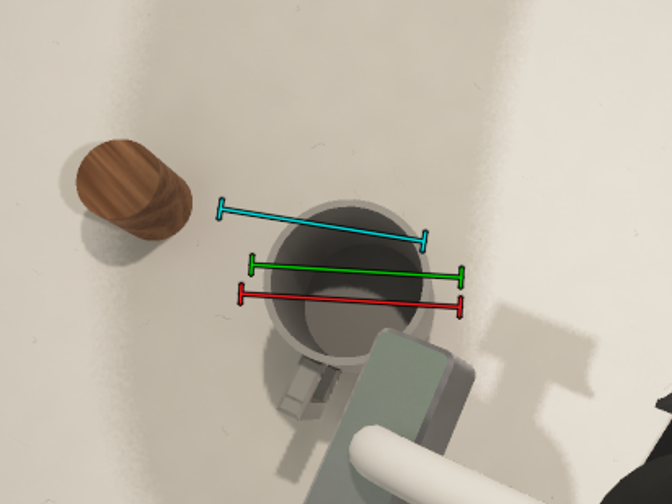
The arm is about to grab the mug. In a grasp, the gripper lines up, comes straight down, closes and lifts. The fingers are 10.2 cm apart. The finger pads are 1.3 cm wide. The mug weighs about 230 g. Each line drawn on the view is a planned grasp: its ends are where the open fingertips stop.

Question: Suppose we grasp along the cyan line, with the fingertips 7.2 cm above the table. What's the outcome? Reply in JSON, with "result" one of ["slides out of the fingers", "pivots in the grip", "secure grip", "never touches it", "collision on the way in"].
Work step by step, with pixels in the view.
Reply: Open fingertips: (220, 208) and (423, 241)
Way in: a finger hits the mug at (420, 242).
Answer: {"result": "collision on the way in"}
